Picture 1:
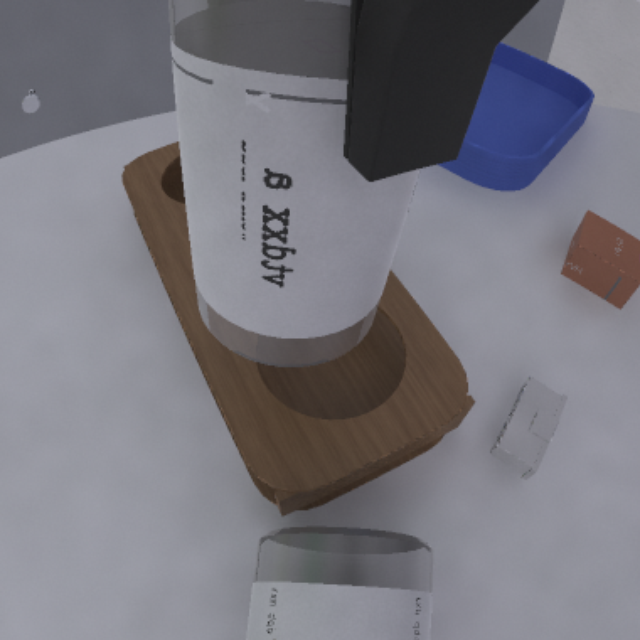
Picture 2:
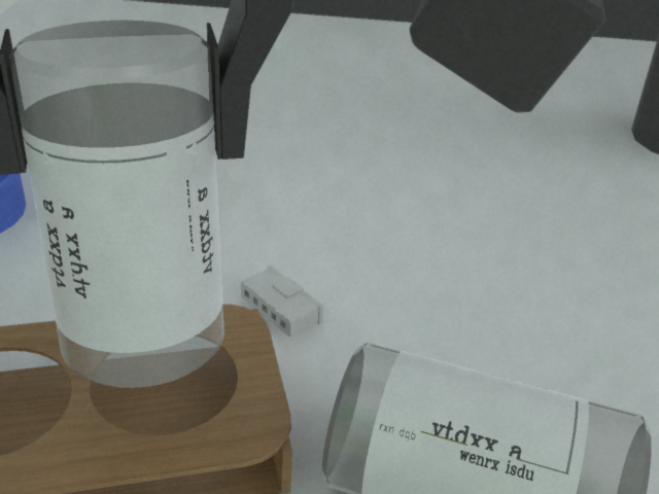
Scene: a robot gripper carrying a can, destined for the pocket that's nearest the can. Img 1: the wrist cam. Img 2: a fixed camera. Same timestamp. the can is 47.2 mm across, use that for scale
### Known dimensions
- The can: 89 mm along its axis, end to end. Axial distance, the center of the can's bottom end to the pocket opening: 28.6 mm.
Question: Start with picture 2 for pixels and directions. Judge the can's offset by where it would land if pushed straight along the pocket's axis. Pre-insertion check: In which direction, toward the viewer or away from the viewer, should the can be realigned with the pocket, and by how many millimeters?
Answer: Away from the viewer, 12.1 mm
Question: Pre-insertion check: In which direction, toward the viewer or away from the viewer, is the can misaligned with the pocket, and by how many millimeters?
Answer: Toward the viewer, 12.1 mm
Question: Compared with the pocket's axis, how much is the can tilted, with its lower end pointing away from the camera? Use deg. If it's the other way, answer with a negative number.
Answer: -6.3
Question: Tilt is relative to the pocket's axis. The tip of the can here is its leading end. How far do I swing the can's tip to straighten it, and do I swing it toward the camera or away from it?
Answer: 6.3°, away from the camera
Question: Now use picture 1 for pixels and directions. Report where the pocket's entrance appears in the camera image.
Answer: (331, 350)
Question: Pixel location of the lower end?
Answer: (287, 297)
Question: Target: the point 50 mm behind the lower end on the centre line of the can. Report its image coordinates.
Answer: (302, 130)
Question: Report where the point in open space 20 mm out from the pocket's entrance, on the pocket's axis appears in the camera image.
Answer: (334, 312)
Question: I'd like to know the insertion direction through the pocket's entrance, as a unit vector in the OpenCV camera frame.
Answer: [0.04, 0.44, 0.90]
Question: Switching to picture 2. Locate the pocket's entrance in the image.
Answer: (164, 378)
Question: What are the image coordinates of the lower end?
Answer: (144, 340)
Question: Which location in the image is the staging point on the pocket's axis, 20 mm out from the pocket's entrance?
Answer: (160, 333)
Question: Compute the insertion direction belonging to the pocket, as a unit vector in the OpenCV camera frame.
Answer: [-0.06, 0.81, 0.58]
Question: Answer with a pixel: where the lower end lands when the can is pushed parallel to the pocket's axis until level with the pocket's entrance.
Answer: (151, 407)
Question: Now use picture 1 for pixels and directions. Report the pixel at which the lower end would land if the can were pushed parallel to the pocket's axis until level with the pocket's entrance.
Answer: (290, 353)
